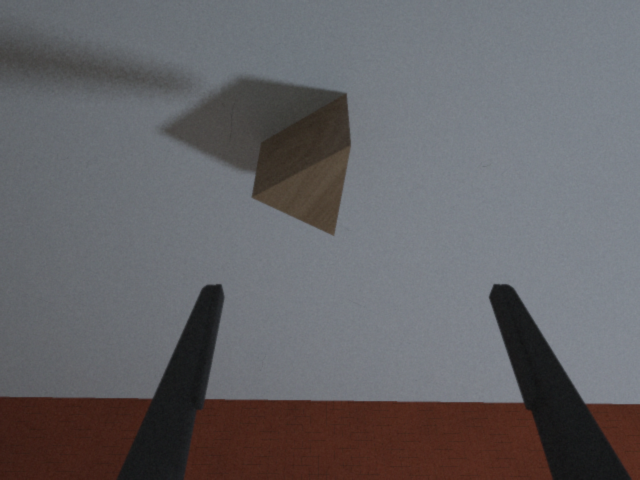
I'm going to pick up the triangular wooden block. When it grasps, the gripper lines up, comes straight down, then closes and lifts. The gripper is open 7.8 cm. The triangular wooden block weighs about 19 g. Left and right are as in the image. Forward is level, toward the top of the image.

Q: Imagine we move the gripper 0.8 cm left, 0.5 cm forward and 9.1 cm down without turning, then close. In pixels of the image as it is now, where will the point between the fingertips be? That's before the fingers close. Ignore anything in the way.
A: (326, 117)

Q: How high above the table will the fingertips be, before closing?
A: 0.4 cm

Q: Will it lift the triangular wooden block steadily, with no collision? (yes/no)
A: yes

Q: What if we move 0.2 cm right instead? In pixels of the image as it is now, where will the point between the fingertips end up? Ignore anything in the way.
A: (364, 289)

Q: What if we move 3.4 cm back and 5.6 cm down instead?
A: (345, 240)

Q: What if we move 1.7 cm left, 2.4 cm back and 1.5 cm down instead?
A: (301, 301)

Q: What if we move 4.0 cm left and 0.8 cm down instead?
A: (222, 270)

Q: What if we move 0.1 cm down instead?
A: (356, 287)

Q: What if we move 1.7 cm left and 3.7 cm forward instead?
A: (292, 187)

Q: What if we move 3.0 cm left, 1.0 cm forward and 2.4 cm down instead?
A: (259, 210)

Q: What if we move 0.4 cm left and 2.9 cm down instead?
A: (340, 224)
